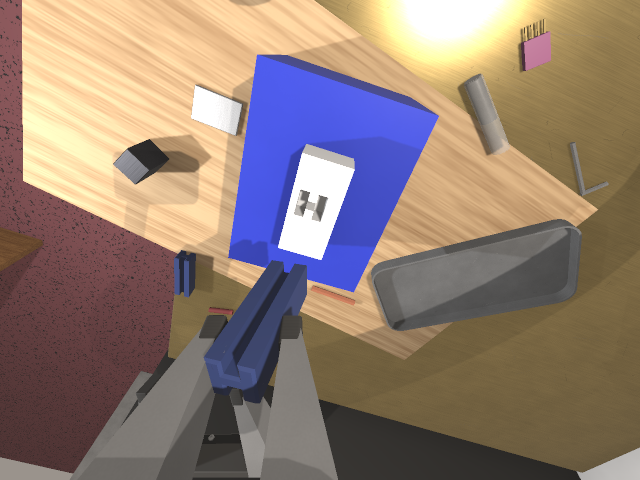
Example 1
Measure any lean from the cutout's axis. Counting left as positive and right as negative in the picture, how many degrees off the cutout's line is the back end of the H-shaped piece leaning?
9°

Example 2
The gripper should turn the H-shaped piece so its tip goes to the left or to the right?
So the tip goes to the left.

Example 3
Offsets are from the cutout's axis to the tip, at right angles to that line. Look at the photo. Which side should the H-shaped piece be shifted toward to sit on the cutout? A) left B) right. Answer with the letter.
B

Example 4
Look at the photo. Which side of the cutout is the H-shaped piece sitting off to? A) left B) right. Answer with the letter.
A

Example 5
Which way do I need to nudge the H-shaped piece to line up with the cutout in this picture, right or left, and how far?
Right, 1.7 mm

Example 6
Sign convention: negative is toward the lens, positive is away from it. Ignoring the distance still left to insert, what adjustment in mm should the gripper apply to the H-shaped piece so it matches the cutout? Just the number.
-18.3

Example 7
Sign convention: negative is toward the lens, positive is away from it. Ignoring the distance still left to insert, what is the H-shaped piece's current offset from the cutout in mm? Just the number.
18.3

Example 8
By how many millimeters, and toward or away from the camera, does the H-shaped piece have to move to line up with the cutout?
18.3 mm toward the camera.

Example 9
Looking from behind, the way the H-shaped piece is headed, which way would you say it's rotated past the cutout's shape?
Counterclockwise.

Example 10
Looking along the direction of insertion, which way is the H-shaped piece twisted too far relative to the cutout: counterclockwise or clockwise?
counterclockwise
